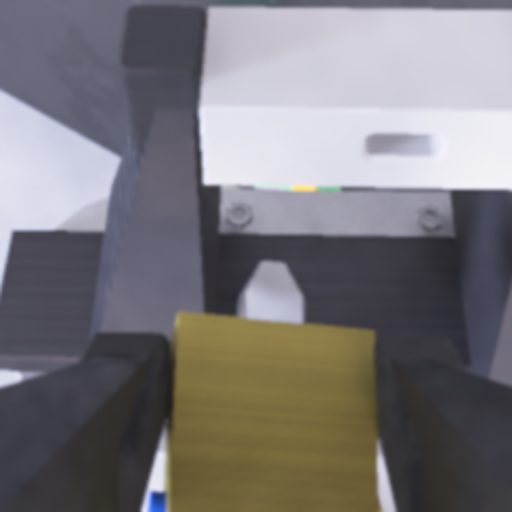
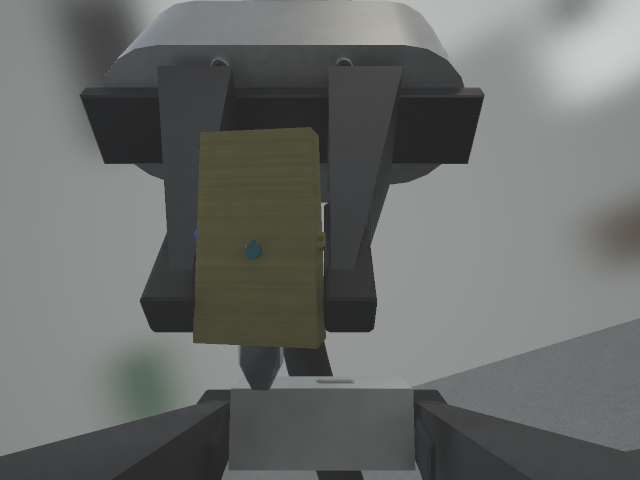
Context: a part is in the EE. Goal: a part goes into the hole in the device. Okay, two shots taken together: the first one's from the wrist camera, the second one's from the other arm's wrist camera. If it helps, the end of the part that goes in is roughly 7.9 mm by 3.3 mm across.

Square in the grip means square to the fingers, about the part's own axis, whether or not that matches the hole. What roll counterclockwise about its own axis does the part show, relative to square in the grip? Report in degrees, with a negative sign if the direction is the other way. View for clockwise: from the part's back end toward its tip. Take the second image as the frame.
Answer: -11
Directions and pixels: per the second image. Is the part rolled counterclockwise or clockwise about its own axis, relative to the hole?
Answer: Clockwise
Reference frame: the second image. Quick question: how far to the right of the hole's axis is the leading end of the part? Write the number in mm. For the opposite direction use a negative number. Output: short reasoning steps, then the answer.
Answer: Tip at (260, 388), hole at (336, 381)
Gap along the axis ≈ 2.3 mm
Pushed straight in, it lands at (260, 402)
Its miss has a component of 75.2 px left
Scale that way ≈ 5.01 px/mm
Offset = 75.2 / 5.01 = 15.0 mm
So: -15.0
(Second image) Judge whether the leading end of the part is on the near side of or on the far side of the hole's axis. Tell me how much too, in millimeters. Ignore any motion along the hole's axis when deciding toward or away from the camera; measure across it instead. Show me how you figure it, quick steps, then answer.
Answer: The second image: tip at (260, 388), hole at (336, 381)
The first image: tip at (272, 264), hole at (404, 147)
Let g be the gap along the axis, d the offset away from the second image's camera, and s the offset to the right in the second image
s ≈ -15.0 mm
In the second image it looks -1.4 mm out along the axis: 0.98 g + 0.18 d + 0.01 s = -1.4
In the first image it looks 12.4 mm out along the axis: 0.77 g - 0.63 d + 0.08 s = 12.4
Solving: g = 2.2 mm, d = -18.9 mm
So: 18.9 mm to the near side
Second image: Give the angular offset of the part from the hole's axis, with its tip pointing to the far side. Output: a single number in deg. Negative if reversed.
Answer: 7
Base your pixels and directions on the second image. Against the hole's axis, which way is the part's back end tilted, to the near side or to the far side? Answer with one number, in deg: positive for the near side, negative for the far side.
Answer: 7
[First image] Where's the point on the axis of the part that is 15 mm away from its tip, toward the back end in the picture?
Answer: (270, 391)
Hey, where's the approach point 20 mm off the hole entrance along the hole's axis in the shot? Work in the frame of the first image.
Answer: (424, 314)
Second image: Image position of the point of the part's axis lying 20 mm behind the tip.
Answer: (260, 277)
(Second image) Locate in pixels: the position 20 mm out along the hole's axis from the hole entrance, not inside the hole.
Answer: (336, 290)
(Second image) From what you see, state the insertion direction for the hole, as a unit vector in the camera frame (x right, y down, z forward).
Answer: [0.00, 0.99, -0.14]
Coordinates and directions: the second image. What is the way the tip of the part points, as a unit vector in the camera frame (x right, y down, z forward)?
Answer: [0.00, 1.00, -0.01]
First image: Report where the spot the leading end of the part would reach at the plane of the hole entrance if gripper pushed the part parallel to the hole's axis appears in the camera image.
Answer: (272, 248)
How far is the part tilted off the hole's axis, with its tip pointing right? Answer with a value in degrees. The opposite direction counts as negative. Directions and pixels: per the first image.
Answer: 1
